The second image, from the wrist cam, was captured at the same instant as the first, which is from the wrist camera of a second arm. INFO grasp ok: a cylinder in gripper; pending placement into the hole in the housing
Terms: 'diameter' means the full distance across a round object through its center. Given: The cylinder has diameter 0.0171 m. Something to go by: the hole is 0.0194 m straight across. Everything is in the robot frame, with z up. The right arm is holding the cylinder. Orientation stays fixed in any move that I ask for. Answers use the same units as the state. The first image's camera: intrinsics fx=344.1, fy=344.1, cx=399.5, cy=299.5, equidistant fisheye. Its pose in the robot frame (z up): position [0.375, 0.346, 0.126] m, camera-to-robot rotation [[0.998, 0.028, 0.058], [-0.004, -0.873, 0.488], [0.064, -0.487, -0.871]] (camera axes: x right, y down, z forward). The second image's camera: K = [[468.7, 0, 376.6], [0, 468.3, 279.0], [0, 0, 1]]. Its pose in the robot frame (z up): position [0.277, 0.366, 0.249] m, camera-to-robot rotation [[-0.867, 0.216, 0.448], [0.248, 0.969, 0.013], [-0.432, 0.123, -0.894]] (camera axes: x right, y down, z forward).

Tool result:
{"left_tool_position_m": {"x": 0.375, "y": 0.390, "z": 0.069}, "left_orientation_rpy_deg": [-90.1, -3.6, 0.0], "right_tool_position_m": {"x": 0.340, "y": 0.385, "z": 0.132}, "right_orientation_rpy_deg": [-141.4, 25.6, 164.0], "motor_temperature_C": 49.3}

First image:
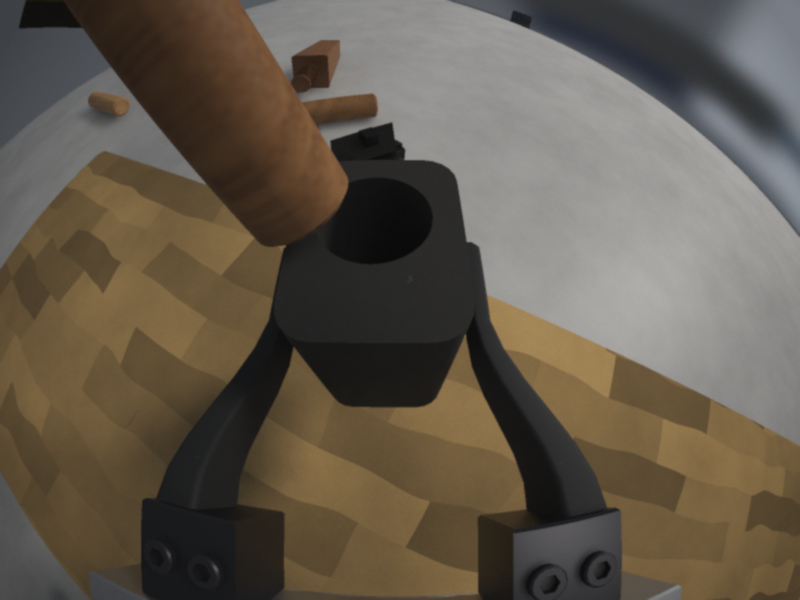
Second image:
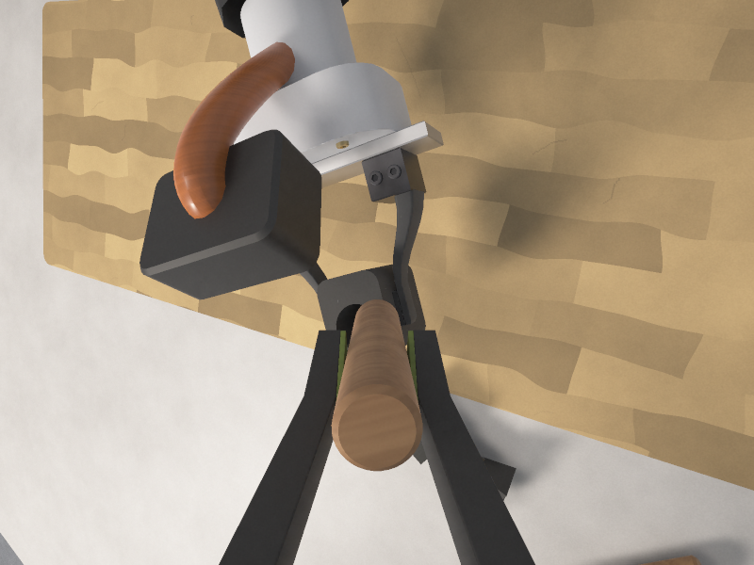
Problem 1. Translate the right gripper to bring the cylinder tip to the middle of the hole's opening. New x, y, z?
{"x": 0.351, "y": 0.387, "z": 0.129}
